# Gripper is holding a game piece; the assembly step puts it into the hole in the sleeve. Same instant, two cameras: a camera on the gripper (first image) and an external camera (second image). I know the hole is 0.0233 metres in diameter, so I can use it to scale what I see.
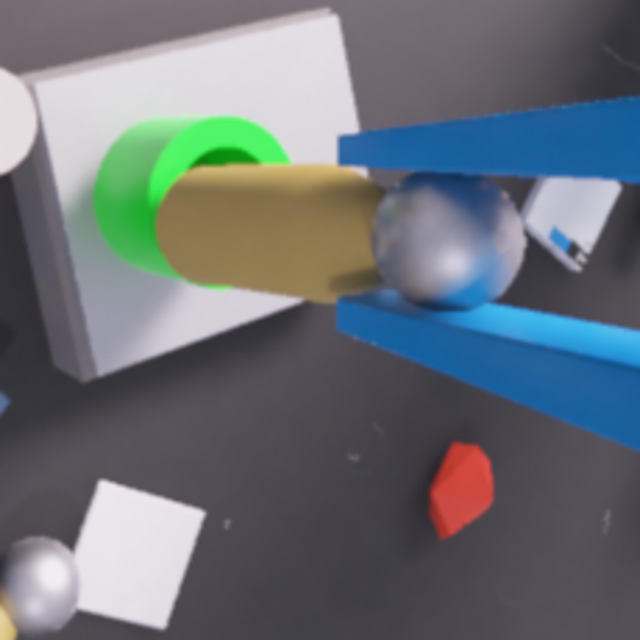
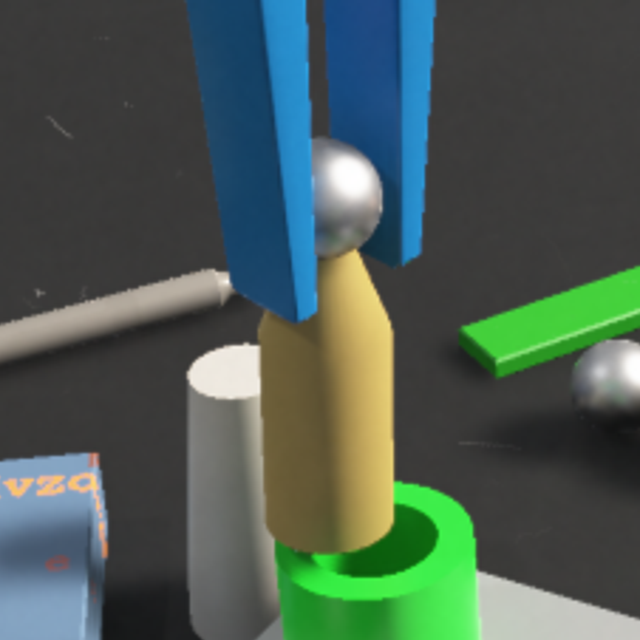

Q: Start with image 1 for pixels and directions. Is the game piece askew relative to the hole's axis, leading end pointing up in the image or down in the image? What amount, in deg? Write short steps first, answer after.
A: Leading end at (205,225)
50 mm back along its center line: (375,234)
If it were straight, that would be at (368,253)
The difference has a component of 19.4 px up in the image
At about 6.54 px/mm, that's 19.4 / 6.54 = 3.0 mm
Its back end leans asin(3.0 / 50) = 3° that way, so its leading end points down in the image
Answer: down, 3 deg
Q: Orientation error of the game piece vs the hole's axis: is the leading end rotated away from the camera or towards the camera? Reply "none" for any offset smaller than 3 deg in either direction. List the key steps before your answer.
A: If it were straight, the game piece would be seen about 30° from end-on
It's seen about 31° from end-on
Its back end leans 31 - 30 = 1° away from the camera, so its leading end points towards the camera
Answer: none
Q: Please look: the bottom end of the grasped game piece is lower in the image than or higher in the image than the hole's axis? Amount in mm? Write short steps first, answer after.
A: Leading end at (205,225), hole at (226,202)
Gap along the axis ≈ 3.5 mm
Pushed straight in, it lands at (197,223)
Its miss has a component of 25.2 px down in the image
Scale that way ≈ 4.97 px/mm
Offset = 25.2 / 4.97 = 5.1 mm
Answer: lower, 5.1 mm
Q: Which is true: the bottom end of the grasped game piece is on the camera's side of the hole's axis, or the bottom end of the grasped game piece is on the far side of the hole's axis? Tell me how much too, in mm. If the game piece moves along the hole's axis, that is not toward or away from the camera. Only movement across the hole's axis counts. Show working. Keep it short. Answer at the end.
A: Image 1: leading end at (205,225), hole at (226,202)
Image 2: leading end at (329,519), hole at (373,539)
Let g be the gap along the axis, d the offset away from image 1's camera, and s the offset downward in image 1
s ≈ 5.1 mm
In image 1 it looks -3.5 mm out along the axis: 0.52 g + 0.86 d - 0.02 s = -3.5
In image 2 it looks 4.3 mm out along the axis: 0.82 g - 0.49 d - 0.31 s = 4.3
Solving: g = 3.5 mm, d = -6.1 mm
Answer: camera's side, 6.1 mm
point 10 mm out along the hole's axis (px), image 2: (369,493)
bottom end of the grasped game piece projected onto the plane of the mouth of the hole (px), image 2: (331,535)
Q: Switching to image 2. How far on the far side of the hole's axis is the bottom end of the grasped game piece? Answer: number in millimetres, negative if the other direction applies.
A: 2.5
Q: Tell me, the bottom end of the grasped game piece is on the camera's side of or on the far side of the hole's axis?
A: far side
